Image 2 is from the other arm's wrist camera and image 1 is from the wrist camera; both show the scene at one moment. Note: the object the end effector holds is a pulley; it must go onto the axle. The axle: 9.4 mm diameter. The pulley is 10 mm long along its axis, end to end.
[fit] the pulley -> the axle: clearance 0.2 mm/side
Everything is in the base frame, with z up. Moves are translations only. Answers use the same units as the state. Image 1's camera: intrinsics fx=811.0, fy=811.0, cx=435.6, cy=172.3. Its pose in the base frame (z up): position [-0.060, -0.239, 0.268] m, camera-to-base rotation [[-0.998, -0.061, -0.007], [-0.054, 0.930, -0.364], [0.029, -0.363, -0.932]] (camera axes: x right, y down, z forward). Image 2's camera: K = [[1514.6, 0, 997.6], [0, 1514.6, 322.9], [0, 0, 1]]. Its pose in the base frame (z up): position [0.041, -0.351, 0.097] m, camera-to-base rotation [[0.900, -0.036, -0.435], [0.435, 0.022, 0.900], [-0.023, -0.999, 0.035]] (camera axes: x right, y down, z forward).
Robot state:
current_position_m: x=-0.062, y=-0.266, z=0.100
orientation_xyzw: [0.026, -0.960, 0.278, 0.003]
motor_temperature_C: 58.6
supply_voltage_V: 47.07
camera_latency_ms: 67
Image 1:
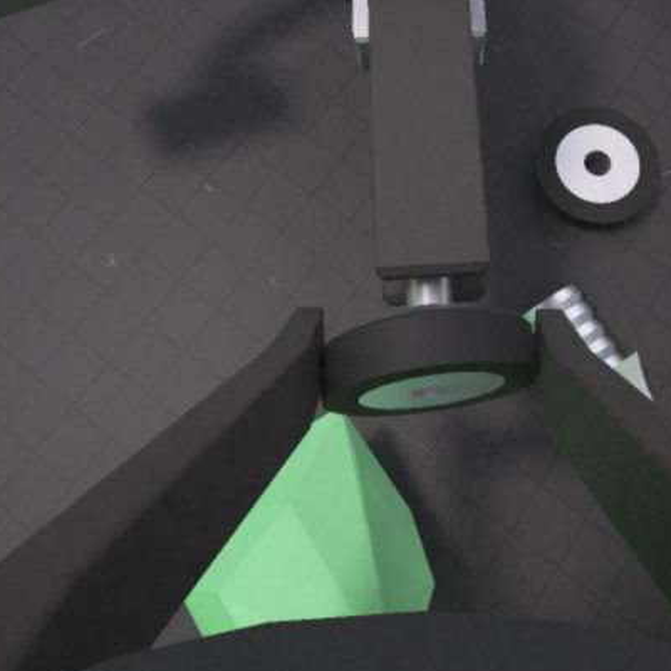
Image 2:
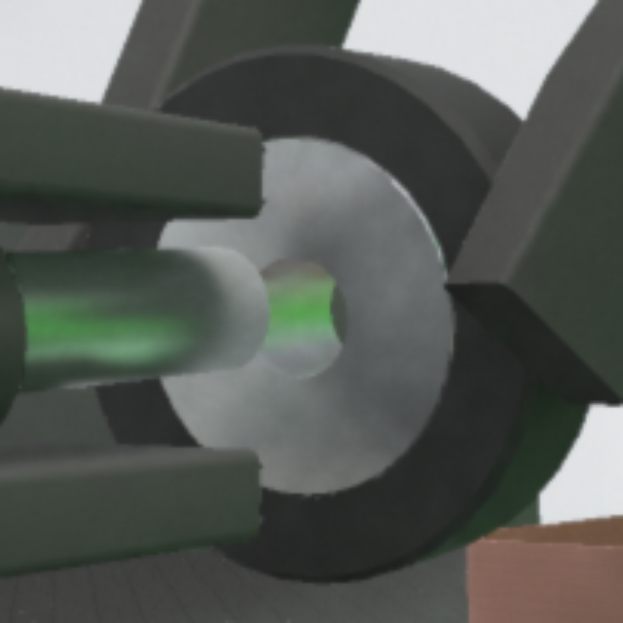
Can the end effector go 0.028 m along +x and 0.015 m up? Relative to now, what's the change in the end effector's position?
x=0.028, y=0.000, z=0.015
